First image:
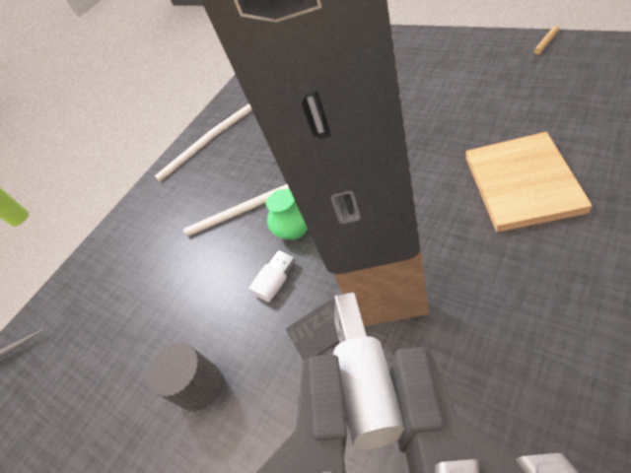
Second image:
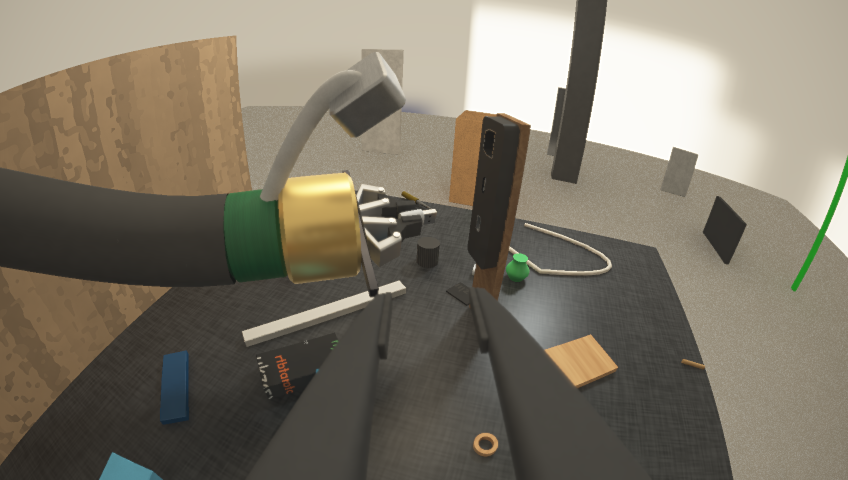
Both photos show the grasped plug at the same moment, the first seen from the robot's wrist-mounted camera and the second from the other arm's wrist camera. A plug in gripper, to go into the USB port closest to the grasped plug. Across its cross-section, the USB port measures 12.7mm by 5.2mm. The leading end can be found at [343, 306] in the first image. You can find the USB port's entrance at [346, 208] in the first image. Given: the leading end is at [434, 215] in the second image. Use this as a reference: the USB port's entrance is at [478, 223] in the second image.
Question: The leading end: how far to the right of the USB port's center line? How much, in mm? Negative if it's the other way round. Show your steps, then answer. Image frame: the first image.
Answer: Leading end at [343, 306], USB port at [346, 208]
Gap along the axis ≈ 39.6 mm
Pushed straight in, it lands at [328, 189]
Its miss has a component of 15.0 px to the left
Scale that way ≈ 3.26 px/mm
Offset = 15.0 / 3.26 = 4.6 mm
=> -4.6
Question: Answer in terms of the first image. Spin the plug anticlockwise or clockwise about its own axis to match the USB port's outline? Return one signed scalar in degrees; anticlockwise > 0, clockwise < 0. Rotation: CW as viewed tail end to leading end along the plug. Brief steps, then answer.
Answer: Across its leading end, its midline runs from [334, 308] to [352, 305]
Matched to the USB port, that would run from [334, 309] to [352, 303]
So it's rolled about 14° clockwise
=> 14
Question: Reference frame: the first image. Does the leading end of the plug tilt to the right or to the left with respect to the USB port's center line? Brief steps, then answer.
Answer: Leading end at [343, 306]
30 mm back along its center line: [377, 436]
If it were straight, that would be at [361, 439]
The difference has a component of 16.4 px to the right
At about 5.03 px/mm, that's 16.4 / 5.03 = 3.3 mm
Its tail end leans asin(3.3 / 30) = 6° that way, so its leading end points to the left
=> left
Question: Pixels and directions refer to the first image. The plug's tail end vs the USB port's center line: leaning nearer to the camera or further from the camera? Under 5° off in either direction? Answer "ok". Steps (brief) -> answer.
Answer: Leading end at [343, 306]
30 mm back along its center line: [377, 436]
If it were straight, that would be at [361, 439]
The difference has a component of 0.3 px nearer to the camera
At about 1.19 px/mm, that's 0.3 / 1.19 = 0.3 mm
Its tail end leans asin(0.3 / 30) = 1° that way, so its leading end points further from the camera
=> ok
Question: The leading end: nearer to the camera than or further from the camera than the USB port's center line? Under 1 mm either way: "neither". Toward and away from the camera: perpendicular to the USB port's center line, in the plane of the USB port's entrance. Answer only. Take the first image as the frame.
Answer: nearer
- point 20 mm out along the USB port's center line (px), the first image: [354, 259]
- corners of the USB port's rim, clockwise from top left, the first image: [333, 197], [350, 192], [357, 218], [342, 222]
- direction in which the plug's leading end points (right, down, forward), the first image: [-0.18, -0.76, 0.62]
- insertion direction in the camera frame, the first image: [-0.08, -0.79, 0.61]
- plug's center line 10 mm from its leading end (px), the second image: [423, 217]
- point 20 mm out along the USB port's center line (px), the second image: [457, 226]
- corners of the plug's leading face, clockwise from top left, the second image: [434, 208], [437, 212], [434, 223], [432, 219]
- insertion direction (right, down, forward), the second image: [0.95, -0.13, 0.29]
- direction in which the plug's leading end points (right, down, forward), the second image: [0.91, -0.19, 0.37]
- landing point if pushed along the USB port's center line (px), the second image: [478, 211]
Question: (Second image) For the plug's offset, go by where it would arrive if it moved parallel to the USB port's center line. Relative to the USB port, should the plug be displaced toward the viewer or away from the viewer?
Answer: Away from the viewer
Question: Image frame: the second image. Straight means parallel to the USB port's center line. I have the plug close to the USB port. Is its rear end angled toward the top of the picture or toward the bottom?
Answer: Bottom
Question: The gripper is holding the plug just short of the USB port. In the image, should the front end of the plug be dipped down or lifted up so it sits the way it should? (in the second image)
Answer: down
